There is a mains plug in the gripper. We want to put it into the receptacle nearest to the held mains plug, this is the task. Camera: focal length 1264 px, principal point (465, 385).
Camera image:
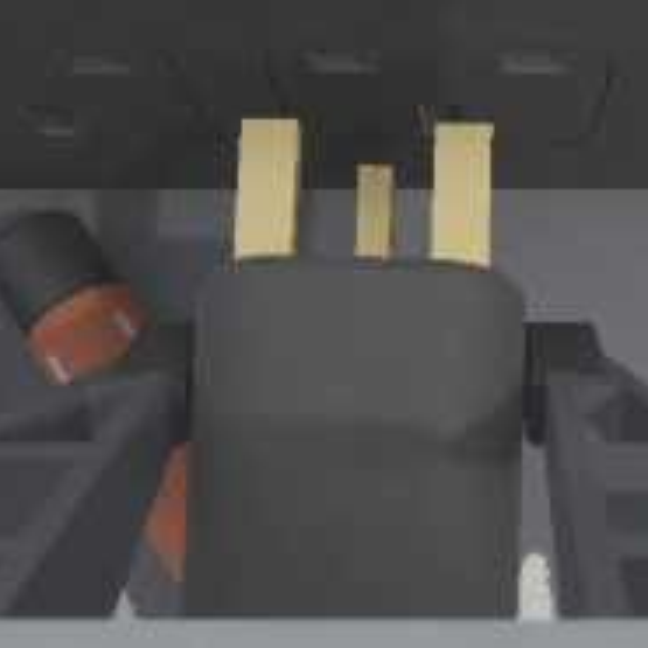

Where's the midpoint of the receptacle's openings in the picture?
(440, 96)

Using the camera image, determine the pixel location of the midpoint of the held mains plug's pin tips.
(374, 152)

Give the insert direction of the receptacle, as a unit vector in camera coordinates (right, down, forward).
[0.00, -0.98, 0.19]

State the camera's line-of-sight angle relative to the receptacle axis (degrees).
66°

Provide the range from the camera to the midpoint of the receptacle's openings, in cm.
15.8 cm

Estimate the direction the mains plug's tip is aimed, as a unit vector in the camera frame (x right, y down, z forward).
[0.03, -0.99, 0.16]

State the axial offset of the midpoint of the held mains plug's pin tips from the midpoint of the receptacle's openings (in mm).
6.6 mm

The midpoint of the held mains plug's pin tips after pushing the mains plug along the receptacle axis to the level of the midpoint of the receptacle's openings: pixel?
(374, 101)

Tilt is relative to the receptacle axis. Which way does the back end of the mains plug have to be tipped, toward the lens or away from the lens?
Toward the lens

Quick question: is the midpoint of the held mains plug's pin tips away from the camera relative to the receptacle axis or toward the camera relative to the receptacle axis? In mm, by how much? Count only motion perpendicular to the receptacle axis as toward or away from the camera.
away, 2.0 mm

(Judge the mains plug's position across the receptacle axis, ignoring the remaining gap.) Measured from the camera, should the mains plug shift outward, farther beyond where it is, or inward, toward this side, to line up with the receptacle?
Inward

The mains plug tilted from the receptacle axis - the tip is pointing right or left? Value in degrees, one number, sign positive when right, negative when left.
1
